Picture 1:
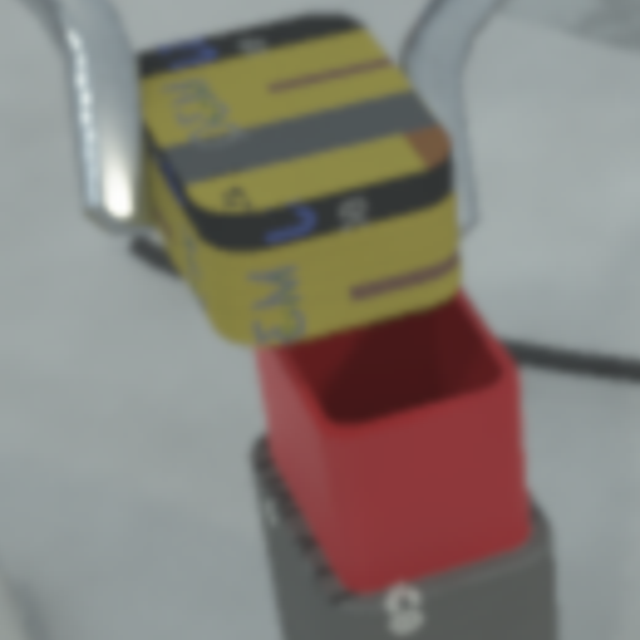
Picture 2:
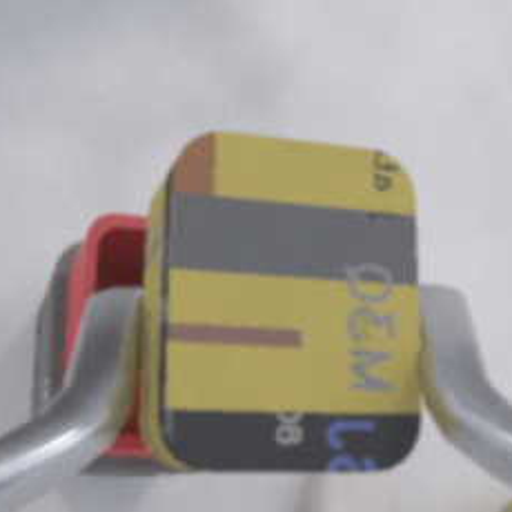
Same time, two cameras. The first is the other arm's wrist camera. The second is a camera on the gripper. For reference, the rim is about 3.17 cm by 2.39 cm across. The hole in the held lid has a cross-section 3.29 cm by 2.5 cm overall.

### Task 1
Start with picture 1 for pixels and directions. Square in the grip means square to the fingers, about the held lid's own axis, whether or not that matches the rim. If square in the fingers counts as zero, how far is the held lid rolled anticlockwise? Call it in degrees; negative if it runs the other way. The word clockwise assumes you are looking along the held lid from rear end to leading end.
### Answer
-1
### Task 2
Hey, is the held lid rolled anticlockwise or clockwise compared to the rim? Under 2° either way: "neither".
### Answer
neither
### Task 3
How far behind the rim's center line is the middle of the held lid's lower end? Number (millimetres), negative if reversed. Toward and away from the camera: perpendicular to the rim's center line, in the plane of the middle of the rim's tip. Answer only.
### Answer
-1.1
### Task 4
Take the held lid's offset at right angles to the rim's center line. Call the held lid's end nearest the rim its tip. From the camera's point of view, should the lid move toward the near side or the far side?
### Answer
Toward the far side.
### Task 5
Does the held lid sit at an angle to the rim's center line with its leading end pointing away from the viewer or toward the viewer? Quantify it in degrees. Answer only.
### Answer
Toward, 2°
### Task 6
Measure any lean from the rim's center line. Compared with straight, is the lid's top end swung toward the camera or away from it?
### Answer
The top end is swung away from the camera.
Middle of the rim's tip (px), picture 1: [380, 335]
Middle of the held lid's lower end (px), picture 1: [300, 240]
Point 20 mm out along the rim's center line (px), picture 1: [362, 185]
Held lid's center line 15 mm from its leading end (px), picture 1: [283, 115]
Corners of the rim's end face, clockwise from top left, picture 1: [236, 286], [428, 235], [530, 388], [327, 446]
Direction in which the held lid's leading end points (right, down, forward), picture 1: [0.00, 0.68, 0.73]
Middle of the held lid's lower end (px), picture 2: [256, 323]
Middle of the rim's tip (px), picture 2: [170, 332]
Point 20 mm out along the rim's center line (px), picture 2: [207, 302]
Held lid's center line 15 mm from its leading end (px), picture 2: [296, 302]
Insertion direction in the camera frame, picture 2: [-0.32, 0.26, 0.91]
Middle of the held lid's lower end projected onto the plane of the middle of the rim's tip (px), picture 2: [224, 341]
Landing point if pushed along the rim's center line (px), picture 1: [316, 348]
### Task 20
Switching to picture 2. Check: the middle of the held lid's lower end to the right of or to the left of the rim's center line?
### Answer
Right
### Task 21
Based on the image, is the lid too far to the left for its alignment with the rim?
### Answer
No
